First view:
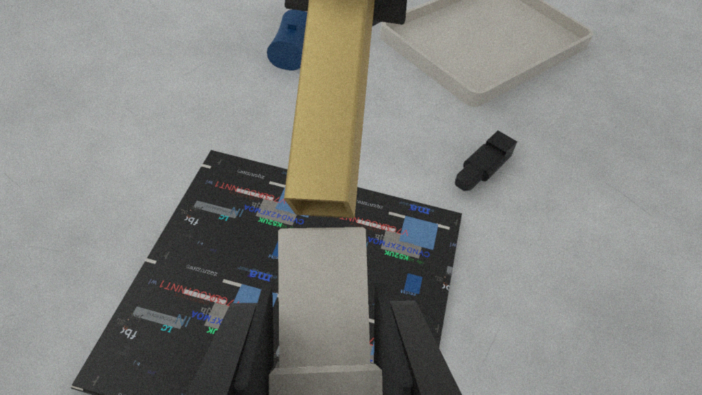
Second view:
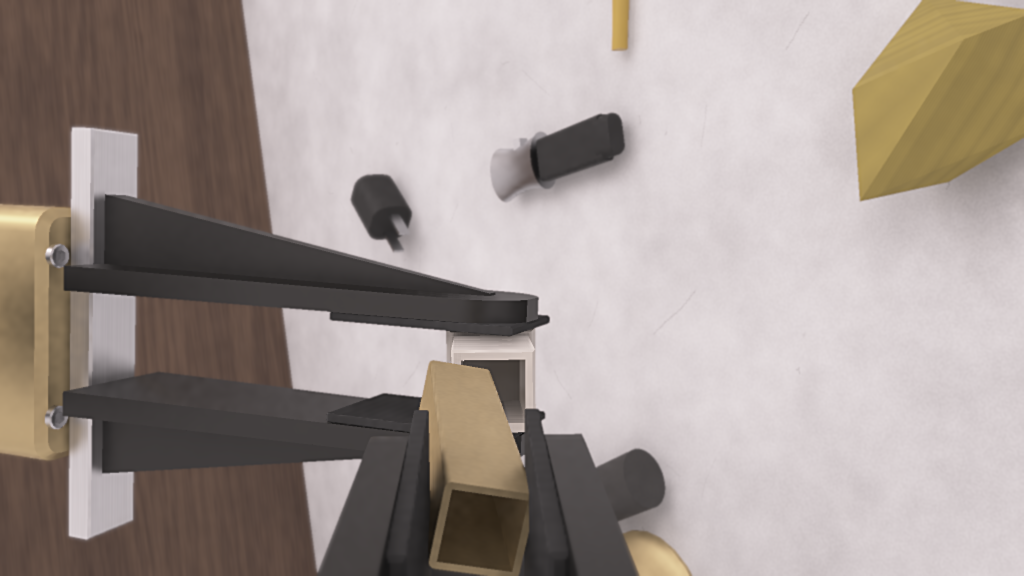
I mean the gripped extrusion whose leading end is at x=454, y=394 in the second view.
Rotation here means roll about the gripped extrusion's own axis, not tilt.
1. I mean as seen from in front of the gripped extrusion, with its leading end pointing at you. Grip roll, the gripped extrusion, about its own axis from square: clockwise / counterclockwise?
Counterclockwise

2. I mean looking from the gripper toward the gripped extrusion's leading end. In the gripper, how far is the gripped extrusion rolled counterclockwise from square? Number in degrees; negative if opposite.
-12

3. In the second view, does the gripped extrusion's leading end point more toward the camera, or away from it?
Away
